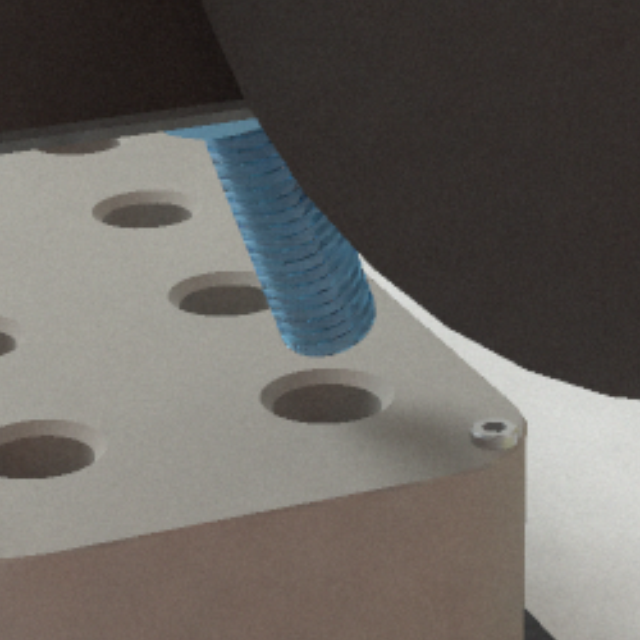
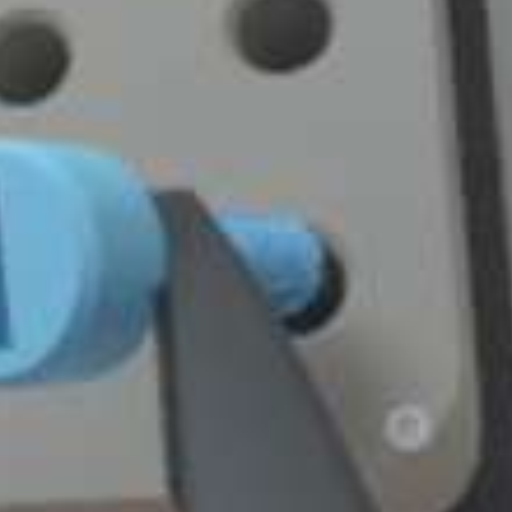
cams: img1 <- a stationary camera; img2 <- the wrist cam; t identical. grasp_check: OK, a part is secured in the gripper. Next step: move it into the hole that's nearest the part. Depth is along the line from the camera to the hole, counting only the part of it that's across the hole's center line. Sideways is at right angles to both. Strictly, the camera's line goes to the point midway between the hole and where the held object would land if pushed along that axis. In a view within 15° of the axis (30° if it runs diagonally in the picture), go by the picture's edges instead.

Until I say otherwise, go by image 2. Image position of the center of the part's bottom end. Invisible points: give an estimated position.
(278, 265)
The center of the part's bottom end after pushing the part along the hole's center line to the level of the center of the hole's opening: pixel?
(293, 291)
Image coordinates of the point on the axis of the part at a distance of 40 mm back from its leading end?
(19, 264)
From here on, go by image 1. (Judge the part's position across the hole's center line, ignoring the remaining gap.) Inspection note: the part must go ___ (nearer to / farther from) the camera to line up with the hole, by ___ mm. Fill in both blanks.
Farther from, 0.8 mm
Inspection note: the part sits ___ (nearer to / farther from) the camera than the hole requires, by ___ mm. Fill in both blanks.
Nearer to, 0.8 mm
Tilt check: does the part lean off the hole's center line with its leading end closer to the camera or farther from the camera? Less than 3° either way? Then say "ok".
Farther
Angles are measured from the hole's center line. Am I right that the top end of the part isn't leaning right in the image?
Yes
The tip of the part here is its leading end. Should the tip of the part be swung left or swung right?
It should be swung left.
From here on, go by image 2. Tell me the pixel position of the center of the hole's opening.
(292, 283)
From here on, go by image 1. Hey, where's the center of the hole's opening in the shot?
(326, 395)
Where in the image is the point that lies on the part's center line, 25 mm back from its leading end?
(260, 136)
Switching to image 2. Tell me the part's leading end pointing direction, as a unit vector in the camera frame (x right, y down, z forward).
[0.62, 0.02, 0.79]
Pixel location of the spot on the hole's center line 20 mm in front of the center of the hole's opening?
(254, 213)
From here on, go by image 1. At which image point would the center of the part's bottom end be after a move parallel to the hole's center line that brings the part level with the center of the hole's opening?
(330, 398)
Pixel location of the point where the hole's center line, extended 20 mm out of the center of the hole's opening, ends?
(322, 205)
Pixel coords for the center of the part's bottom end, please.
(328, 322)
